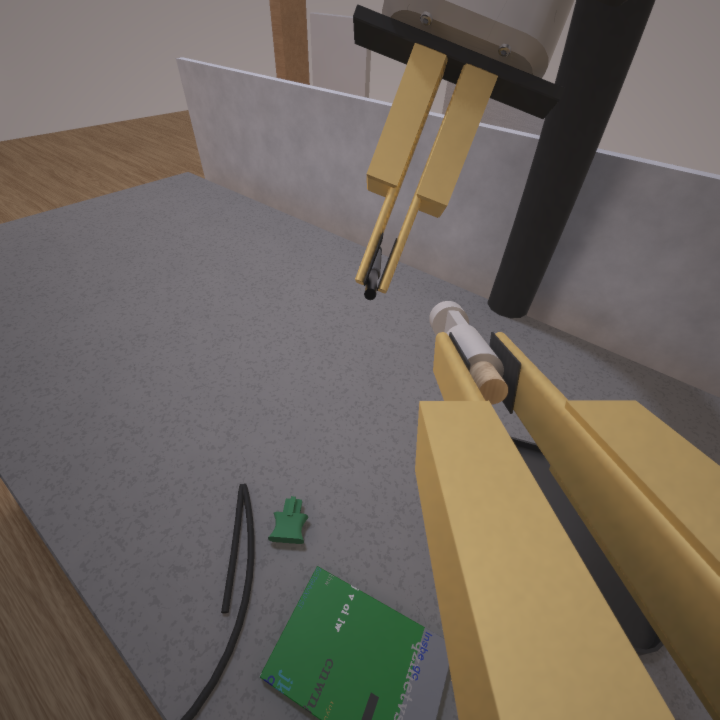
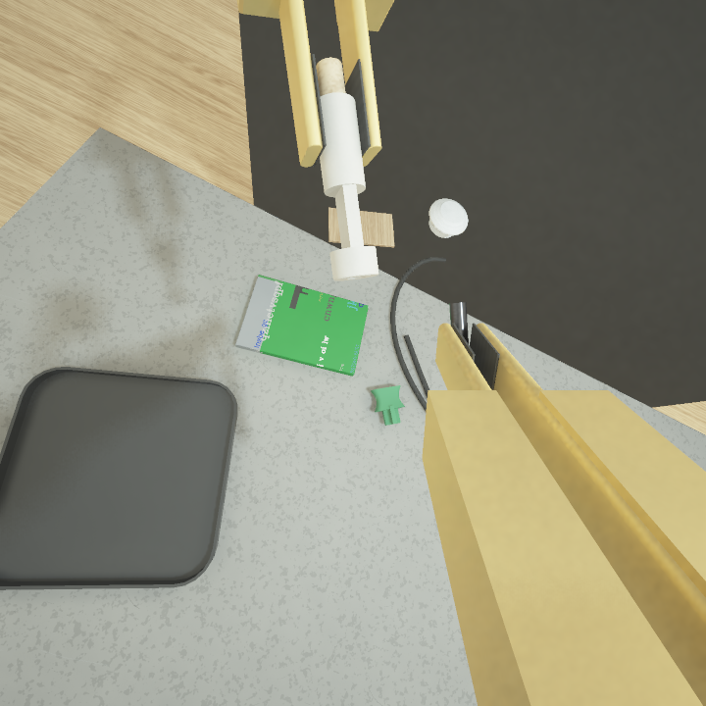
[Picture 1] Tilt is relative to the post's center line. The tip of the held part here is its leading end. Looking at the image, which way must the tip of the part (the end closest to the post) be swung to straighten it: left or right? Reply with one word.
right

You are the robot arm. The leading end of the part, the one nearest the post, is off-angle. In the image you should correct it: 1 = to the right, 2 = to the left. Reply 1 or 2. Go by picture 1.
1

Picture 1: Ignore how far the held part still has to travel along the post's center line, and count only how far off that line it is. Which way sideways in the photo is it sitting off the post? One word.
right

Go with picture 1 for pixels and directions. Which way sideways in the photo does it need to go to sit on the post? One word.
left

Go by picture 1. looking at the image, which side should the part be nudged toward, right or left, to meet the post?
left

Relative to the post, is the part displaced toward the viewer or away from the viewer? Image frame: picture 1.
Away from the viewer

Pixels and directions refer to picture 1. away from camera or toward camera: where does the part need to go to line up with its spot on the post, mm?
toward camera, 12.7 mm

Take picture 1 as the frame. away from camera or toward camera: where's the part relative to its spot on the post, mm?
away from camera, 12.7 mm
